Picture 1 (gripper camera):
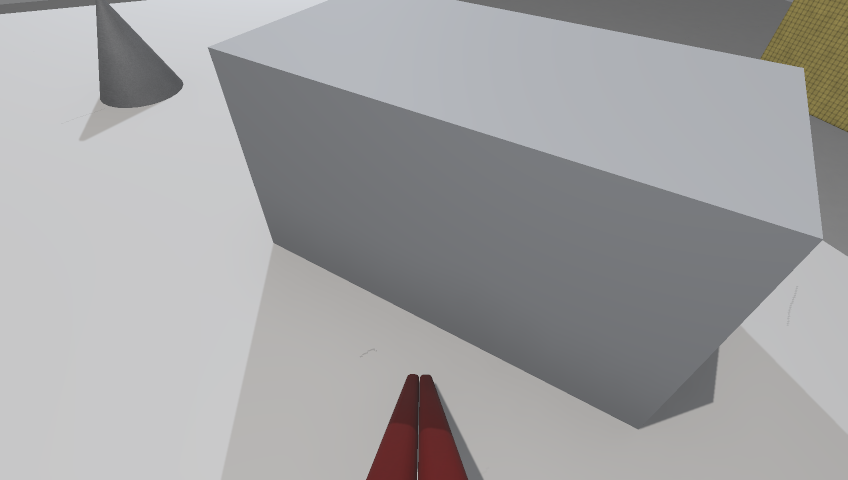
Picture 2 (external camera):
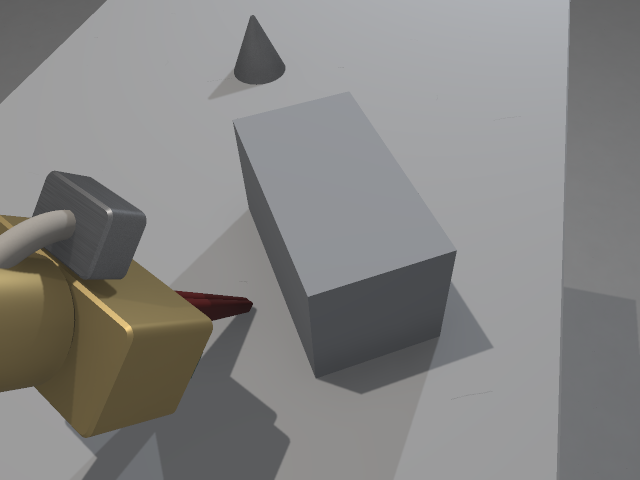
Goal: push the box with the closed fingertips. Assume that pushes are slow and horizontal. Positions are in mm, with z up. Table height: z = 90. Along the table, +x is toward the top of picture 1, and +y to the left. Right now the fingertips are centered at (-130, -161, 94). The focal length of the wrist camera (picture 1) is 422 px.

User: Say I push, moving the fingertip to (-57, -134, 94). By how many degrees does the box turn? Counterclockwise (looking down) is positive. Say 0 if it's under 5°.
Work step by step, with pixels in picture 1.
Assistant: The push goes from (419, 384) to (363, 241).
In picture 1, it goes mostly up.
The center of mass is at (484, 173). Projected to the push's height, it's at (474, 245).
The push's line passes left of the center of mass.
Pushing up, left of the center of mass, turns it clockwise.
Answer: -15
